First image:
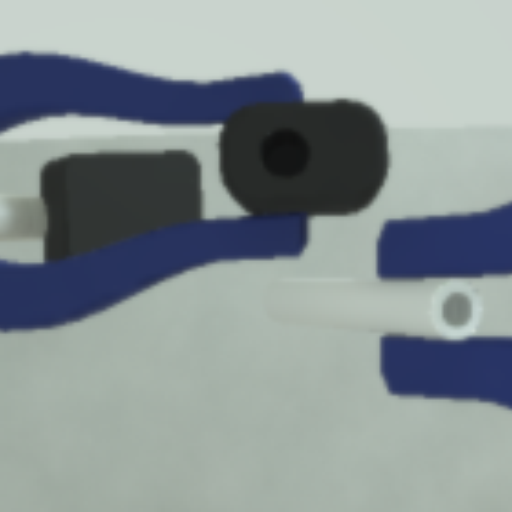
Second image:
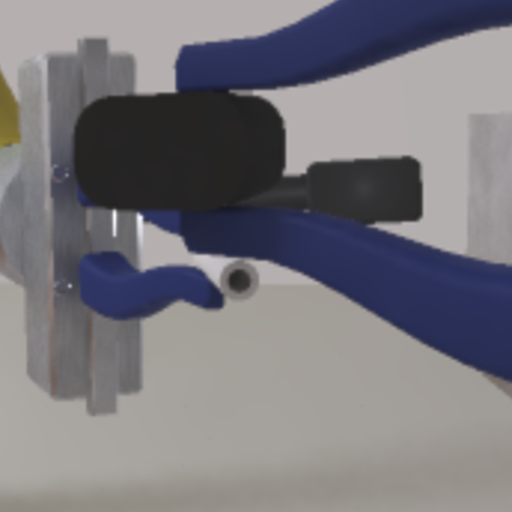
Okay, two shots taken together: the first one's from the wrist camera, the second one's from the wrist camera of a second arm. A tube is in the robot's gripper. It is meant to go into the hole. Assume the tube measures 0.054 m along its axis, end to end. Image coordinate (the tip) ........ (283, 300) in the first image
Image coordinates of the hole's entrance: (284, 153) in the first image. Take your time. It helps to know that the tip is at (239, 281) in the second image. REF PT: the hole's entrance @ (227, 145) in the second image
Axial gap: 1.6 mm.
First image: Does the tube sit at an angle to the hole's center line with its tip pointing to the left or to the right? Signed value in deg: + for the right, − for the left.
-24
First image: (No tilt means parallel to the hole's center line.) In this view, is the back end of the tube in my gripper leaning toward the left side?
No
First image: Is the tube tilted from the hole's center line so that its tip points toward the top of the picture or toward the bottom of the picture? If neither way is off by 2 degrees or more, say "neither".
neither
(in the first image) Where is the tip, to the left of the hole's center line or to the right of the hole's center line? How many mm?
left, 0.3 mm
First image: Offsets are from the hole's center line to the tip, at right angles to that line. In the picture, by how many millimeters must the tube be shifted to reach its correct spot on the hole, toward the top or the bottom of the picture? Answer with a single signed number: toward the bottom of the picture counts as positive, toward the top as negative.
-23.7 mm
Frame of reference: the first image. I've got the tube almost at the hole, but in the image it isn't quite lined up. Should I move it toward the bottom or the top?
top
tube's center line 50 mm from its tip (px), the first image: (441, 309)
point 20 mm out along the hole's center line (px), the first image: (281, 136)
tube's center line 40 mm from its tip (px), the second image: (212, 257)
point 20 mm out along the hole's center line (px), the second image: (256, 142)
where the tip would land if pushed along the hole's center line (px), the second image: (236, 282)
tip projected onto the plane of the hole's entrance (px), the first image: (283, 300)
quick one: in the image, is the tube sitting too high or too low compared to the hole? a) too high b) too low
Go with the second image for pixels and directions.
b
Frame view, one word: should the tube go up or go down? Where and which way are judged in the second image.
up
